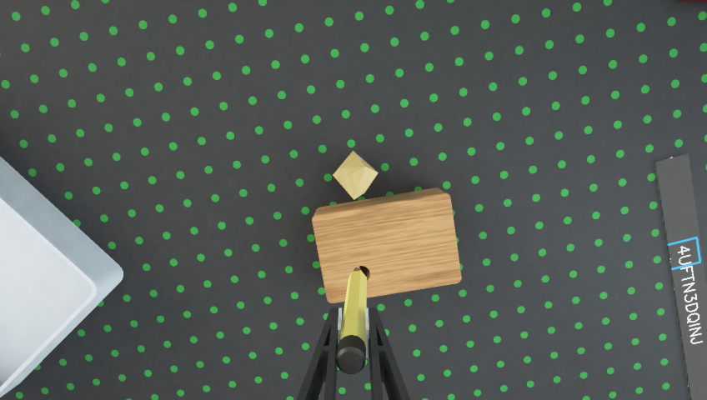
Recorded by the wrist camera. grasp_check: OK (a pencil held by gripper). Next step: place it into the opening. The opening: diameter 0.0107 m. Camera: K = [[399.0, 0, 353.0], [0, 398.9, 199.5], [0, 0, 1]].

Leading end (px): (358, 267)
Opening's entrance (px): (361, 274)
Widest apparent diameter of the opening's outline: 17 px
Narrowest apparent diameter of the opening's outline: 17 px
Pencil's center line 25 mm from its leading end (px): (357, 282)
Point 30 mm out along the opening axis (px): (362, 292)
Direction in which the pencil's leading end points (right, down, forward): [0.04, -0.15, 0.99]
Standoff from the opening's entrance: 7.6 mm
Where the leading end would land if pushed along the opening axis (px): (358, 263)

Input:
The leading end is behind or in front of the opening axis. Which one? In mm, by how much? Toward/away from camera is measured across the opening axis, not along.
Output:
6.9 mm in front

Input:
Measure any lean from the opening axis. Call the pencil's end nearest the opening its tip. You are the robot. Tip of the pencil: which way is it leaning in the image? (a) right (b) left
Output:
a

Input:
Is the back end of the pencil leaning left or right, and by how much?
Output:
Left, 2.2°

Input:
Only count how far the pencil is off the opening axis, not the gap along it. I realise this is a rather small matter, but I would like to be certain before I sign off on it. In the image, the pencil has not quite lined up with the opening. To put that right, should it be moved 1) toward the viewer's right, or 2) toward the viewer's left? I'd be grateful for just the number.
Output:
1

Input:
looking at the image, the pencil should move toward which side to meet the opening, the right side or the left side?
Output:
the right side
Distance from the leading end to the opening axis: 7.1 mm
